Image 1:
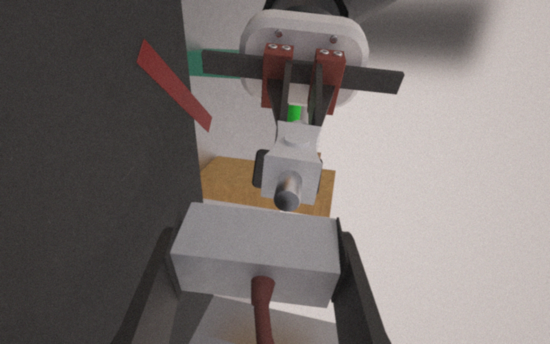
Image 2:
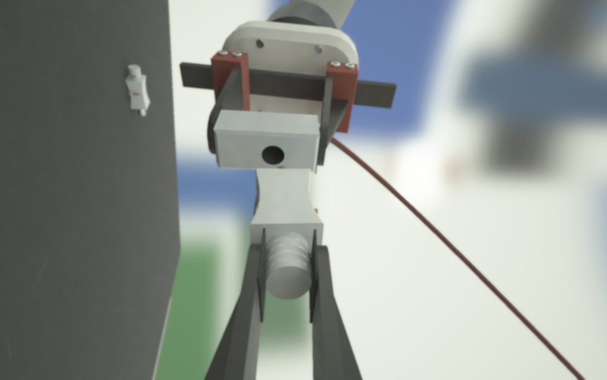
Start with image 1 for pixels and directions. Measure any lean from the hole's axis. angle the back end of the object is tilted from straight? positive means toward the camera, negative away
-10°
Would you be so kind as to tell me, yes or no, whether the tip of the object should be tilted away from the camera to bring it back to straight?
Yes
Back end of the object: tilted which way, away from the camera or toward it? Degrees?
Away from the camera, 10°
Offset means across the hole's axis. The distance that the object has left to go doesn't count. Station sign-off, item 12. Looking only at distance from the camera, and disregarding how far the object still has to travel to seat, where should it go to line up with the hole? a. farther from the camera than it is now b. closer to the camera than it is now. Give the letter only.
a
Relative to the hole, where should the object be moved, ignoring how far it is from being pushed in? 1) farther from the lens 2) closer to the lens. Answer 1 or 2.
1
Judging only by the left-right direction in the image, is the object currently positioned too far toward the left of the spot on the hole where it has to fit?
No
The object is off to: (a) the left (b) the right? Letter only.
b
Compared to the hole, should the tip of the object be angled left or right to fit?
Right.
